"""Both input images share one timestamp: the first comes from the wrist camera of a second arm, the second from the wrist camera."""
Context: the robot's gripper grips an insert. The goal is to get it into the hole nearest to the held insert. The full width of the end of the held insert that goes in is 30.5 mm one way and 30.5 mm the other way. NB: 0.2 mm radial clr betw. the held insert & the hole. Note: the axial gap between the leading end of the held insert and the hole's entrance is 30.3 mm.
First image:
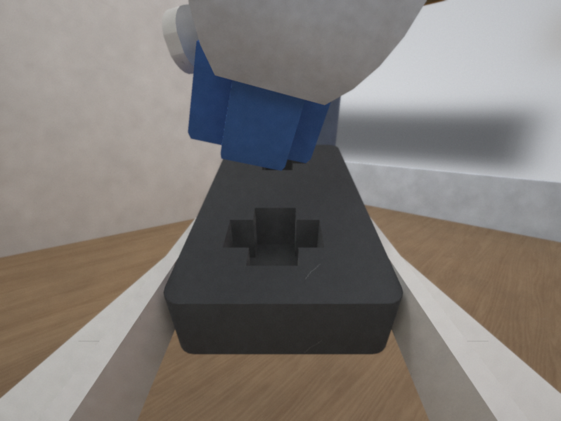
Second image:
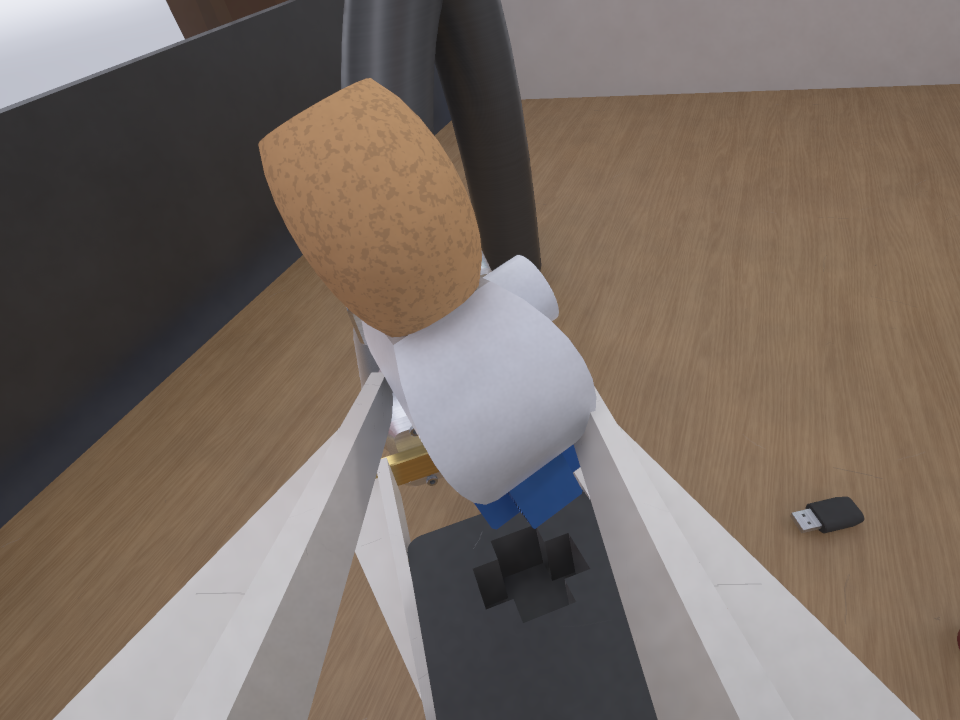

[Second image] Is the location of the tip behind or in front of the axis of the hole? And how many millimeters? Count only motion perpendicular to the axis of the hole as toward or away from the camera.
Behind, 0.9 mm
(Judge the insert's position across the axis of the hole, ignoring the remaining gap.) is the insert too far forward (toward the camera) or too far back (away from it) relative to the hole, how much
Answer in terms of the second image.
too far back, 0.9 mm
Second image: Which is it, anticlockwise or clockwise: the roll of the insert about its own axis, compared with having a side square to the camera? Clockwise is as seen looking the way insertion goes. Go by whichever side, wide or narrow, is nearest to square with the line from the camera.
Anticlockwise
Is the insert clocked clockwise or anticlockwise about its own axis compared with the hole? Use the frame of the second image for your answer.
Anticlockwise
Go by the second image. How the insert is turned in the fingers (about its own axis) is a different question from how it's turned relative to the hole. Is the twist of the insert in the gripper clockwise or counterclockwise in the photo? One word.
counterclockwise
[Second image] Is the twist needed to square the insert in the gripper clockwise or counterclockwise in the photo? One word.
clockwise
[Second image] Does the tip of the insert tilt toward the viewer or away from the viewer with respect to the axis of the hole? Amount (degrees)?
Away, 2 degrees
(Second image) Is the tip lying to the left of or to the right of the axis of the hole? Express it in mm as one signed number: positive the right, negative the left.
5.7
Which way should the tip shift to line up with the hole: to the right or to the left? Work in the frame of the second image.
Left
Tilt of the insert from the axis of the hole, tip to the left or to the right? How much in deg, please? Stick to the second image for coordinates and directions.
Right, 15 degrees
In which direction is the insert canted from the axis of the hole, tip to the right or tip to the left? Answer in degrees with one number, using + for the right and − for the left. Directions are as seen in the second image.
15
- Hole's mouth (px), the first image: (274, 232)
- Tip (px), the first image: (250, 141)
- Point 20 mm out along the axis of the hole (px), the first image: (273, 176)
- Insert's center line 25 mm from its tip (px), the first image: (273, 34)
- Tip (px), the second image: (531, 480)
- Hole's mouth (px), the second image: (529, 568)
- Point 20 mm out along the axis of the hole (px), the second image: (517, 516)
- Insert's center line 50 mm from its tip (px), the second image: (436, 326)
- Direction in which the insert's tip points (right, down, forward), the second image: [0.45, 0.77, 0.45]
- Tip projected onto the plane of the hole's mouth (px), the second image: (548, 562)
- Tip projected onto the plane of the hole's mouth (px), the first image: (256, 232)
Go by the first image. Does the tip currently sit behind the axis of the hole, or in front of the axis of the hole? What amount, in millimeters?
Behind, 0.6 mm
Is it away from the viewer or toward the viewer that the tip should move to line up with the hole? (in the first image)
Toward
